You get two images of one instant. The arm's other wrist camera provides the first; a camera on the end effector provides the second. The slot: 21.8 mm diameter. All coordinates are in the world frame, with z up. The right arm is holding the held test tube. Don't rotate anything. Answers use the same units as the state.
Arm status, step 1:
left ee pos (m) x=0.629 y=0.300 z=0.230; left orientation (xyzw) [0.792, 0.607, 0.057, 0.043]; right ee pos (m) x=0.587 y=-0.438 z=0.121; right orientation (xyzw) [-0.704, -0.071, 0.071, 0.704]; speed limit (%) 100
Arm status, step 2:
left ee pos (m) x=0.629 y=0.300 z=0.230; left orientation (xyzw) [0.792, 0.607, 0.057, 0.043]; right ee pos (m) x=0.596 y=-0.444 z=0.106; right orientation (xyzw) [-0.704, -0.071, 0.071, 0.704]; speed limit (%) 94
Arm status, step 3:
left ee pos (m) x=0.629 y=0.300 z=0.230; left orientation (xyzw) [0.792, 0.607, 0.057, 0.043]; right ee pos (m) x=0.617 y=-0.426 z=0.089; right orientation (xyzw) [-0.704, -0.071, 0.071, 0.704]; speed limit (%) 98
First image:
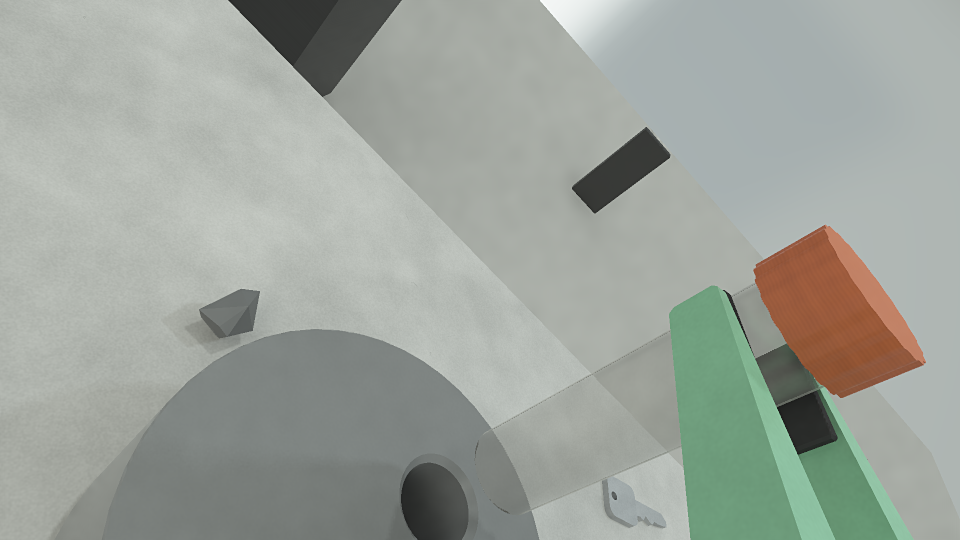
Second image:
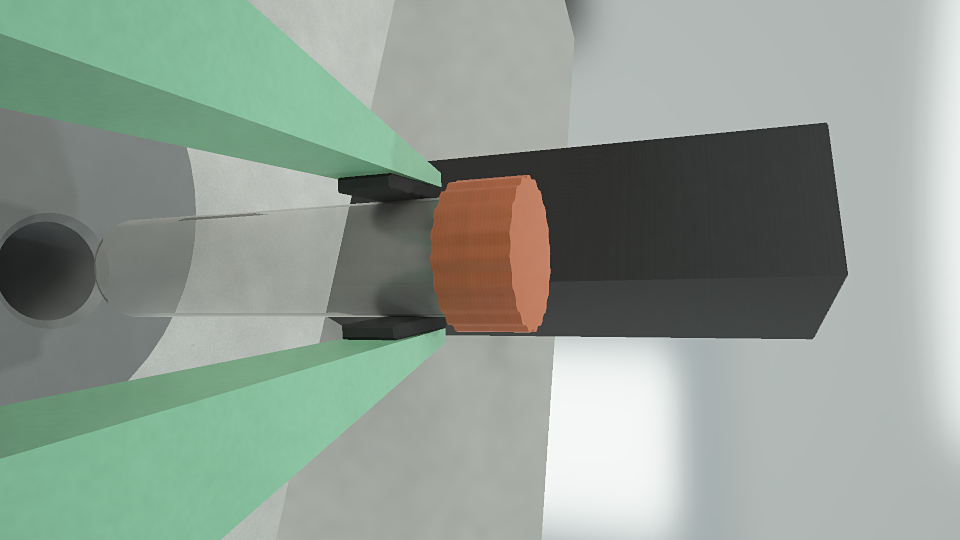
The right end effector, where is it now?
x=0.617 y=-0.426 z=0.089
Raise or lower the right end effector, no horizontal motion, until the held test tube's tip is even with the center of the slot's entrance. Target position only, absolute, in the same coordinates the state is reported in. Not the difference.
x=0.617 y=-0.426 z=0.065
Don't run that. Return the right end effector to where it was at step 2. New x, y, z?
x=0.596 y=-0.444 z=0.106
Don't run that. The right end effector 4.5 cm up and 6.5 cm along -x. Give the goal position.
x=0.552 y=-0.426 z=0.134
